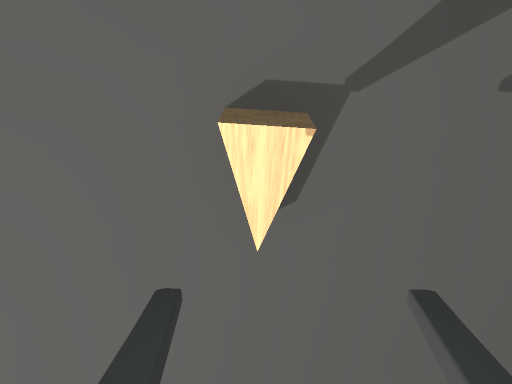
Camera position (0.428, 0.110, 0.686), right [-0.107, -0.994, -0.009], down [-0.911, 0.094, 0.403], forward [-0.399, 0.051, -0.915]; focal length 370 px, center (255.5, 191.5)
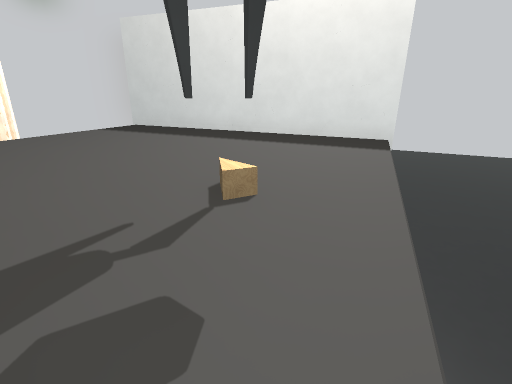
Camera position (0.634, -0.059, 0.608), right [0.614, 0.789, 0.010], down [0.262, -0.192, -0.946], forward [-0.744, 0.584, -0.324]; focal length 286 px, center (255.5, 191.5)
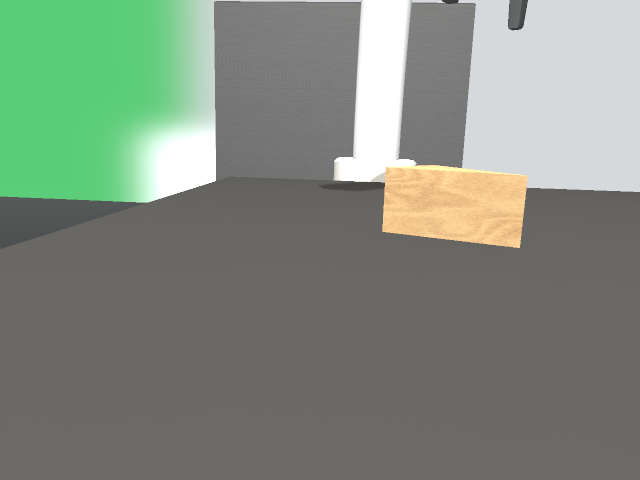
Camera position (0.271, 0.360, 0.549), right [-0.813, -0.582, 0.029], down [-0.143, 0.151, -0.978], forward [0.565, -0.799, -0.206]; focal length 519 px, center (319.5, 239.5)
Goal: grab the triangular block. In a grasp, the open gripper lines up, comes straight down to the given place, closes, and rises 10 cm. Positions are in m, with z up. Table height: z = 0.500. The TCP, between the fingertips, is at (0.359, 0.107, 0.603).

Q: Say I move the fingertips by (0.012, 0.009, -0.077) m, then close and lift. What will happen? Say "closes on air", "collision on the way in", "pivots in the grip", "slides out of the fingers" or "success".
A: success

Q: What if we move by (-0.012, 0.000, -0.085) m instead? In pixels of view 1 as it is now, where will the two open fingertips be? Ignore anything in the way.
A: (218, 203) and (344, 203)

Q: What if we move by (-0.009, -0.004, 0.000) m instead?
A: (202, 319) and (421, 320)

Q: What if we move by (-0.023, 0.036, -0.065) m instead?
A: (142, 250) and (275, 250)

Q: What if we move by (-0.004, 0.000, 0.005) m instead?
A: (180, 319) and (413, 320)
